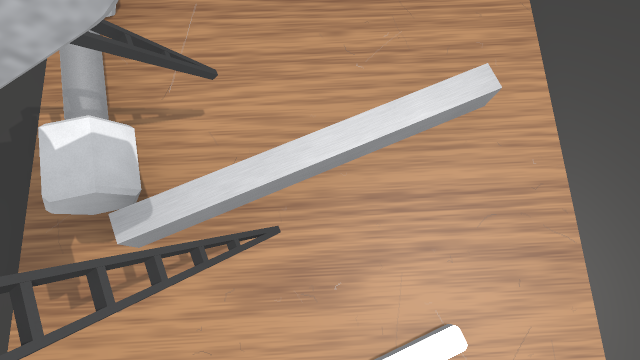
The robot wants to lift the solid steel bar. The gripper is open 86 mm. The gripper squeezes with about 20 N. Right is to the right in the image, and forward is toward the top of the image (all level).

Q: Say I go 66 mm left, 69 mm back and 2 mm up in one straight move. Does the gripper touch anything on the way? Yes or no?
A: No
